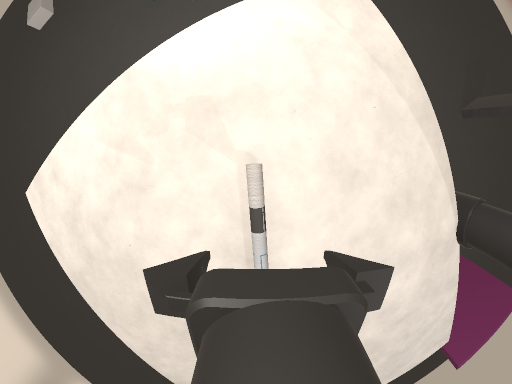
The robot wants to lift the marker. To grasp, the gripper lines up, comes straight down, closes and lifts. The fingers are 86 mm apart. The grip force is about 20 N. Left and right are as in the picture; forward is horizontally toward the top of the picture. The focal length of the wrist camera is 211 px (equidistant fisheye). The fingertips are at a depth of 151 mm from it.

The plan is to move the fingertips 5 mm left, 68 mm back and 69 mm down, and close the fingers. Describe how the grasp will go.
It's held firmly, and lifts cleanly.

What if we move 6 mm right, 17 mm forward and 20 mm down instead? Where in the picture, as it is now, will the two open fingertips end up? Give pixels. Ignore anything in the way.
(220, 224) and (325, 224)

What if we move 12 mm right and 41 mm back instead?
(229, 297) and (330, 294)
